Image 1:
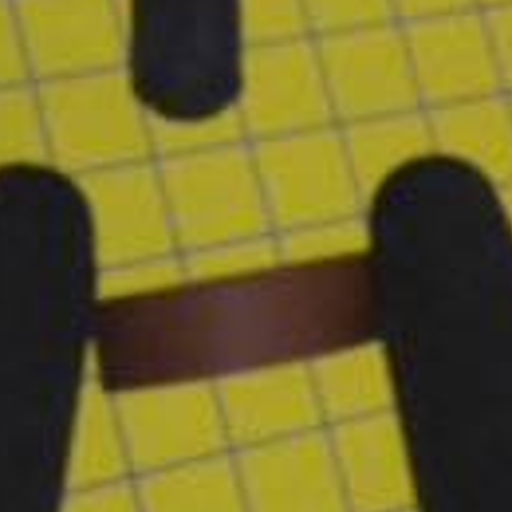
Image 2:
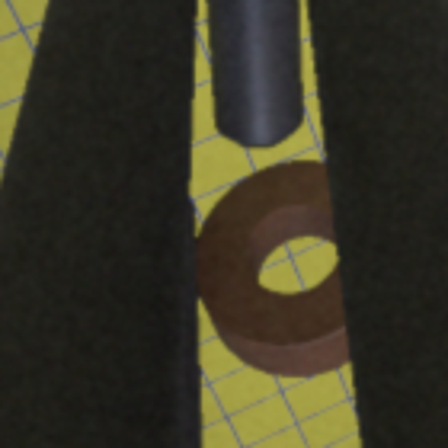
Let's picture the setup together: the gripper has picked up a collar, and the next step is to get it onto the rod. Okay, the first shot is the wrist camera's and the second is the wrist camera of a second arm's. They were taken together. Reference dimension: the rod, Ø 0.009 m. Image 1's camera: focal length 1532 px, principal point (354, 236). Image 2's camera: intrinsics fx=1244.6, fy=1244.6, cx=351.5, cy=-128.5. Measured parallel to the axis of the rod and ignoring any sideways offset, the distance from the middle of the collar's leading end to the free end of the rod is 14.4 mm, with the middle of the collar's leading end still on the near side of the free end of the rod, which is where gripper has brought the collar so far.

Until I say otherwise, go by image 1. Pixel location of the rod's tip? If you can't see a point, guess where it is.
(187, 105)
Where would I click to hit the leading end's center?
(226, 275)
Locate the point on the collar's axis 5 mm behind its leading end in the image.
(238, 340)
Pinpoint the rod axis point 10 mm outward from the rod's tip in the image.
(188, 220)
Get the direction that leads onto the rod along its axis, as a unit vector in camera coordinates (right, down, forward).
[-0.05, -0.91, 0.41]
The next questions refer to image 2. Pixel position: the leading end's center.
(293, 247)
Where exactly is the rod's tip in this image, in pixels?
(260, 133)
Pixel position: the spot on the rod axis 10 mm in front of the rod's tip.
(264, 217)
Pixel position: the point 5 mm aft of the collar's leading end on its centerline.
(301, 270)
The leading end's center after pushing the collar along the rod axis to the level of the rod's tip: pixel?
(287, 128)
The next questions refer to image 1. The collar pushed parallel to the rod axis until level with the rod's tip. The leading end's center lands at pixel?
(222, 108)
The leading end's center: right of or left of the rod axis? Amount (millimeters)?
right, 2.8 mm
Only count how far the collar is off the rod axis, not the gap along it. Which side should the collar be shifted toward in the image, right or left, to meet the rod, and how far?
Left, 2.8 mm
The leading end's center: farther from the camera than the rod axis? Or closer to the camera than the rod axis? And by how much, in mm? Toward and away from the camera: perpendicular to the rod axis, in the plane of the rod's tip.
farther, 0.4 mm
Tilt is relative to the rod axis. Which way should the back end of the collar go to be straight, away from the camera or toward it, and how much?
Toward the camera, 23 degrees.
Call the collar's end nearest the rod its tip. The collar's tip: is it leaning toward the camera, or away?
toward
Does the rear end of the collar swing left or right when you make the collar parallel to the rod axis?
left
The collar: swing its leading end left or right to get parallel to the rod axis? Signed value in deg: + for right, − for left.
9
